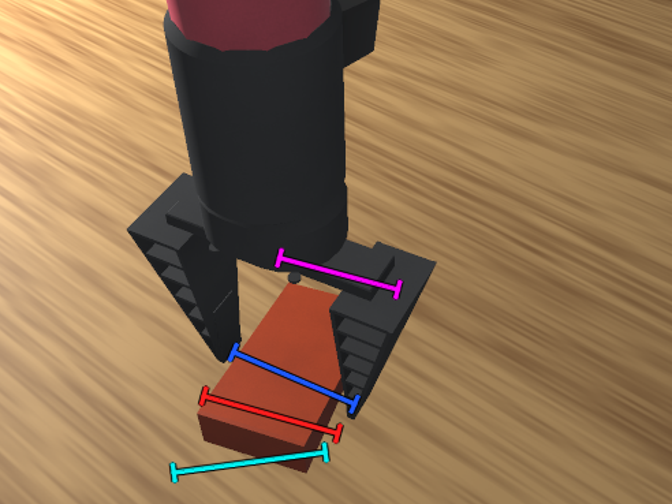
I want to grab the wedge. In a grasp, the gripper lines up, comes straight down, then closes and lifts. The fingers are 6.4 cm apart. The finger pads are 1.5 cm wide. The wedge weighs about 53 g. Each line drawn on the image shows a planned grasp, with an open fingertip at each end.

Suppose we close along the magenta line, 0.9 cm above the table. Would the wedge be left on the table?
Yes
